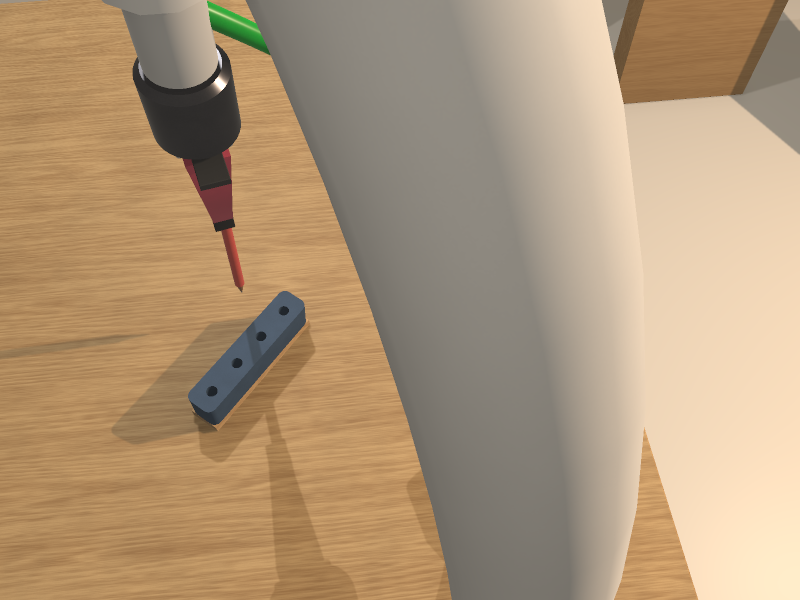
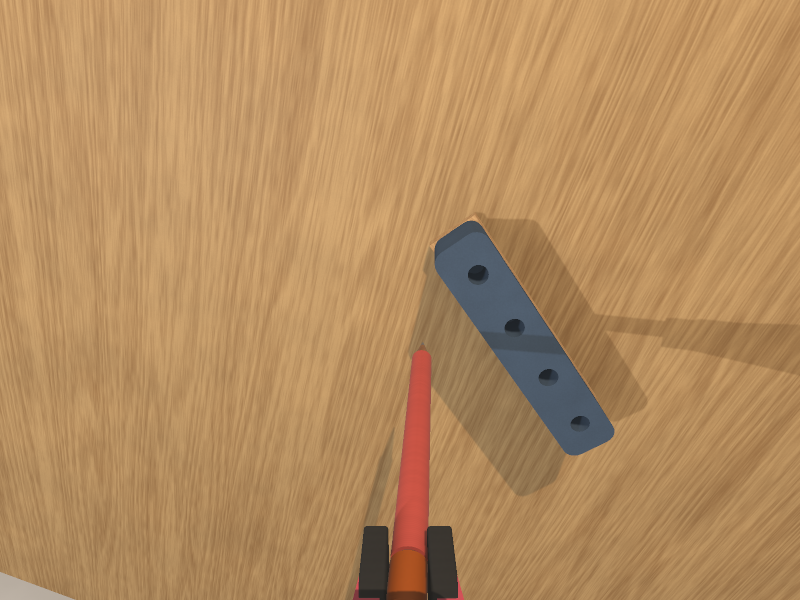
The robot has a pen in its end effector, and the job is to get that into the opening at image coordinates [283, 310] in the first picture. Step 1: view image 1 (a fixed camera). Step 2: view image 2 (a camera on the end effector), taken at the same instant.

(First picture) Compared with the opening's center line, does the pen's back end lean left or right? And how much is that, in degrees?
0°
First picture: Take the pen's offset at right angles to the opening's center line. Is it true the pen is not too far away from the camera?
No
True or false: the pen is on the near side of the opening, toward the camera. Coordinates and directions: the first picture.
False
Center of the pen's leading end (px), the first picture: (241, 292)
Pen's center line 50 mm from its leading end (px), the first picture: (235, 264)
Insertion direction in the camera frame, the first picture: [-0.08, 0.50, 0.86]
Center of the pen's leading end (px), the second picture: (422, 343)
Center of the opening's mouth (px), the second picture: (478, 274)
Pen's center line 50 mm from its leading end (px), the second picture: (419, 396)
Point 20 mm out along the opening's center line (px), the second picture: (482, 287)
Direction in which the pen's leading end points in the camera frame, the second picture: [0.08, -0.33, 0.94]
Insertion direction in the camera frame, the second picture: [0.07, -0.33, 0.94]
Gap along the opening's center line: 10.1 mm
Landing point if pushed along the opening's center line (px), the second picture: (423, 335)
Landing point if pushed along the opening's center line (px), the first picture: (243, 297)
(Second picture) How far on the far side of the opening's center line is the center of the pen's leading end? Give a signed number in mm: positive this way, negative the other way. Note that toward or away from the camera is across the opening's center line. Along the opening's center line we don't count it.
30.3
